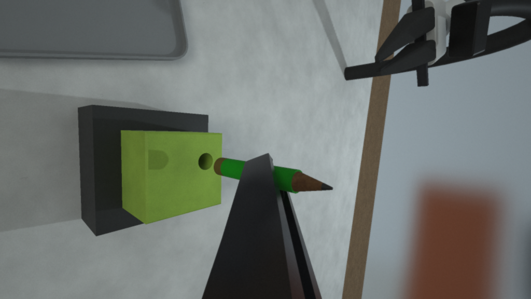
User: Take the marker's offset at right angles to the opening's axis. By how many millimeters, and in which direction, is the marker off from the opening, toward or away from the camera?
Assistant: 5.7 mm toward the camera
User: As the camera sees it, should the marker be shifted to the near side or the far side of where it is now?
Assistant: the far side
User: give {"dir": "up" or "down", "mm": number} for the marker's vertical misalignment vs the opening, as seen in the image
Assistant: {"dir": "down", "mm": 1.6}
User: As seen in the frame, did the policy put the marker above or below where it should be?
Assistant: Below
